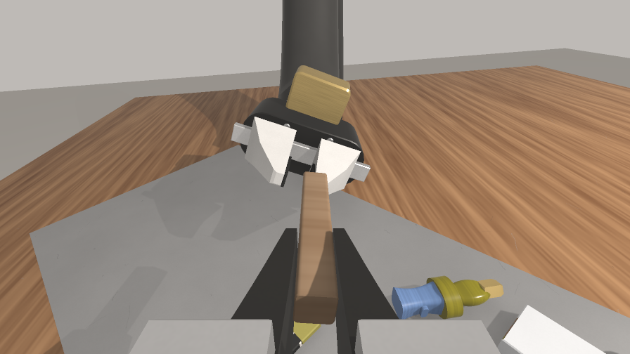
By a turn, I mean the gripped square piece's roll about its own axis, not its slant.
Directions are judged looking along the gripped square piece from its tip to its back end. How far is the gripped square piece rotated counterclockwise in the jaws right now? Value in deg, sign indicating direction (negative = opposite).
5
